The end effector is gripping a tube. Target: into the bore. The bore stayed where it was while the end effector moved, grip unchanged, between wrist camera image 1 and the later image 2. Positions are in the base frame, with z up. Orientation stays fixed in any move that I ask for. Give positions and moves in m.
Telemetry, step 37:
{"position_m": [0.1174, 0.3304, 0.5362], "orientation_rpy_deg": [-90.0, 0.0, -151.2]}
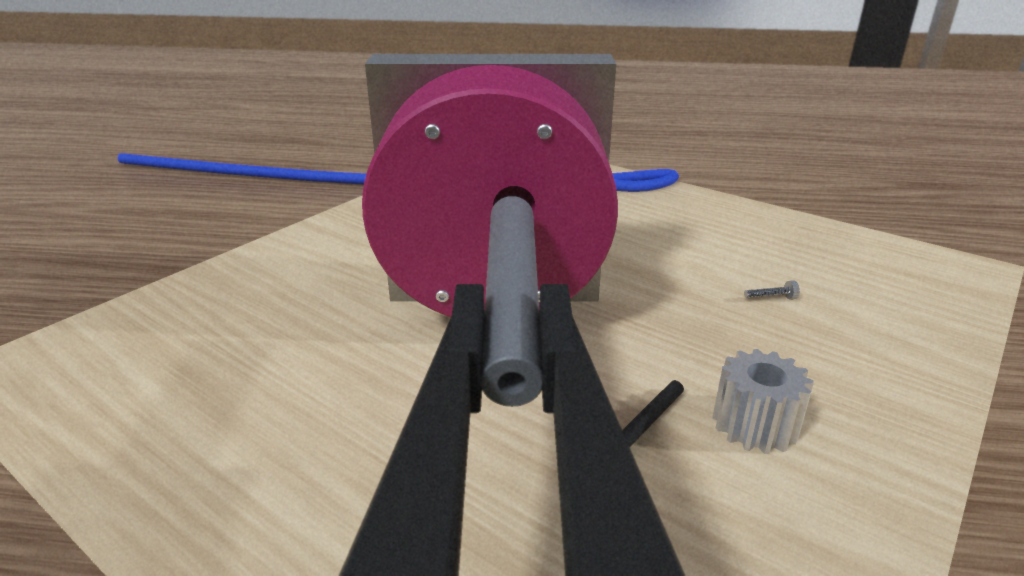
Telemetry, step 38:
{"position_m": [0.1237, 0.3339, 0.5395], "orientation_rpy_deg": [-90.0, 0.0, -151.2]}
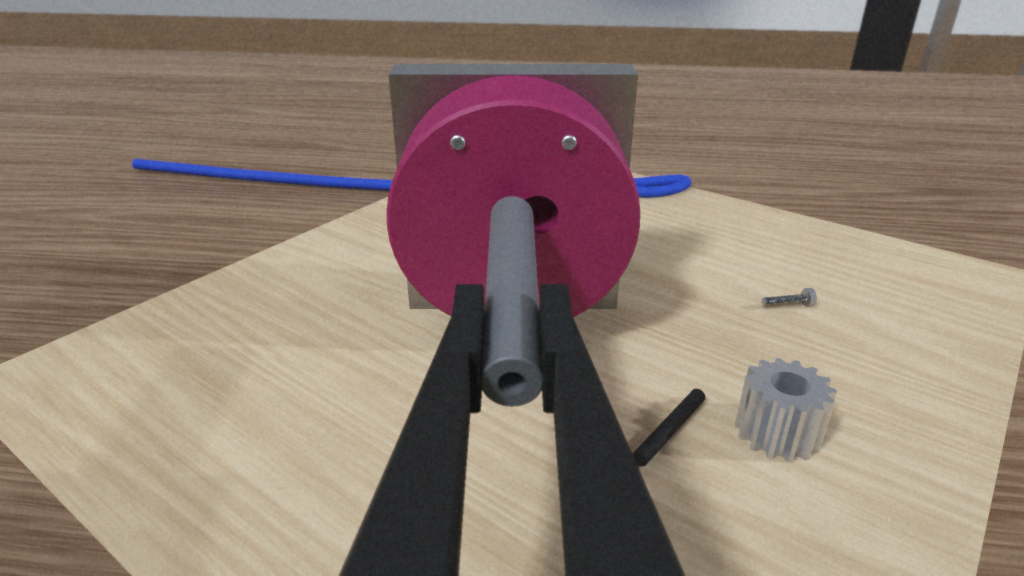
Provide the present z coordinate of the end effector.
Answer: 0.5395
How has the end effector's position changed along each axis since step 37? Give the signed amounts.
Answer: [0.0063, 0.0035, 0.0033]
